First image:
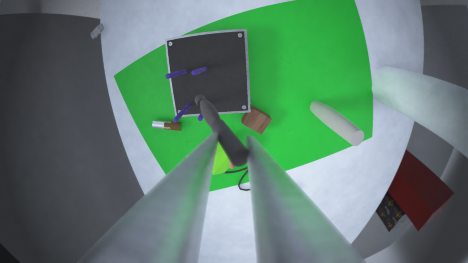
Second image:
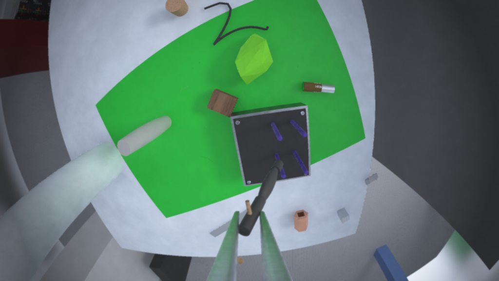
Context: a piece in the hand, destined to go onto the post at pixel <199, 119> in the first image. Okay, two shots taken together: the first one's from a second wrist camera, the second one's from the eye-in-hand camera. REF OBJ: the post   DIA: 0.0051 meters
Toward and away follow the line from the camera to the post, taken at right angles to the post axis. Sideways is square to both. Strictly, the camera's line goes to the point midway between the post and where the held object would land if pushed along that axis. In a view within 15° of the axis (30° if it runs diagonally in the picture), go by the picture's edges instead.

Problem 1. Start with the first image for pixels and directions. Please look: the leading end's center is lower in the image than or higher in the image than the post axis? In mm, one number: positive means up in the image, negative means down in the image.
22.4

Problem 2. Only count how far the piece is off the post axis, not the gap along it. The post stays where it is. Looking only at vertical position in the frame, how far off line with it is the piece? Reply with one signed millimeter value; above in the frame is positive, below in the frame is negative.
+22.4 mm

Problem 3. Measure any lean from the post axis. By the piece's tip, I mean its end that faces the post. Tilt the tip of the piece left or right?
Right
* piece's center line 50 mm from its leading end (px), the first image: (213, 119)
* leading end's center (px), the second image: (278, 163)
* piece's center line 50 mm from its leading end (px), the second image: (264, 191)
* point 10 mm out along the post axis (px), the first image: (197, 122)
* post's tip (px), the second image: (280, 138)
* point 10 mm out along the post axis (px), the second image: (281, 142)
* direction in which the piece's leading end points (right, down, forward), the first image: [-0.35, -0.41, 0.84]
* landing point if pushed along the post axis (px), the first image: (202, 96)
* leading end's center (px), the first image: (199, 99)

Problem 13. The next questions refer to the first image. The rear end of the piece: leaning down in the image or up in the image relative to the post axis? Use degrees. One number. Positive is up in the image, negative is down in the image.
-1

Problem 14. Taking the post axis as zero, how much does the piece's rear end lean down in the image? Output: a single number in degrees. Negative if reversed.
1
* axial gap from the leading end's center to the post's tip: 10.9 mm
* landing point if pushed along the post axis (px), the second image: (277, 159)

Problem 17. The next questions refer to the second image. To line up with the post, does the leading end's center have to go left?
no

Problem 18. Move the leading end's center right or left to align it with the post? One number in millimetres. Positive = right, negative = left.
10.4
